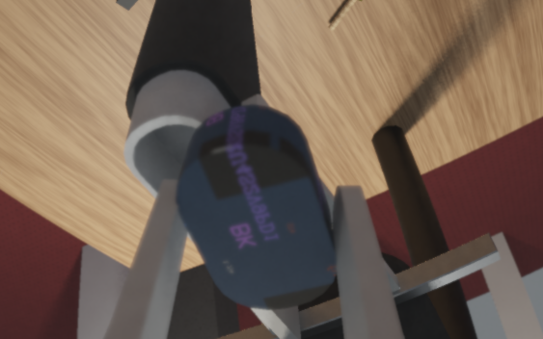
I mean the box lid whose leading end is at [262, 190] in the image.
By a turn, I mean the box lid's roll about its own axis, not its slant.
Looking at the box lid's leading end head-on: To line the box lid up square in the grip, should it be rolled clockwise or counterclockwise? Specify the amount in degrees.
20° counterclockwise
